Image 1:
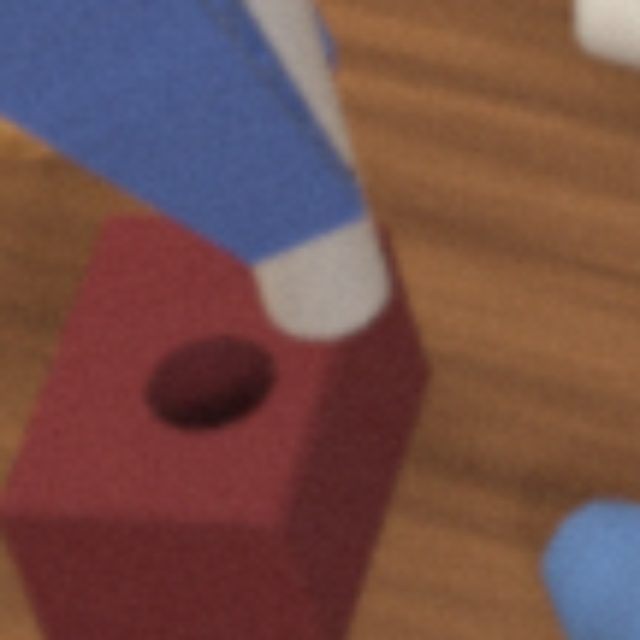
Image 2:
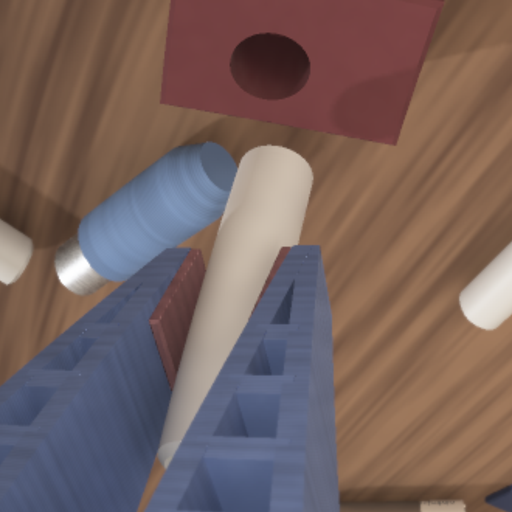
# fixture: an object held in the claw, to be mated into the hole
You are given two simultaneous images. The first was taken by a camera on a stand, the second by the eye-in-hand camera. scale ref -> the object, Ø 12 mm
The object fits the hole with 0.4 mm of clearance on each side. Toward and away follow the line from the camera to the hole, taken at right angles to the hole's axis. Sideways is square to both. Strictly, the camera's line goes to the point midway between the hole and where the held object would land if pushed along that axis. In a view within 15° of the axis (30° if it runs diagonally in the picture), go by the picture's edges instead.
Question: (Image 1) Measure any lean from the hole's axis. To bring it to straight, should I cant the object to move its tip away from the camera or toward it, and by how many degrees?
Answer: Tip toward the camera, 6.1°
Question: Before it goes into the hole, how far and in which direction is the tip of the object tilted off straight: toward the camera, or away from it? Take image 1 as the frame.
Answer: 6.1° away from the camera
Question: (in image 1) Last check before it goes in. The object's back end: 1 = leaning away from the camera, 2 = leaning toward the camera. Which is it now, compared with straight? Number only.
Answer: 2
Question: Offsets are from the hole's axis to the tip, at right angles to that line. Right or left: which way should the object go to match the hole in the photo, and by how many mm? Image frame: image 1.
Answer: Left, 13.4 mm
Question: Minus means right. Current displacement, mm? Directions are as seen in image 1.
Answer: -13.4 mm
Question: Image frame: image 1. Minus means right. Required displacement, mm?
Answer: 13.4 mm
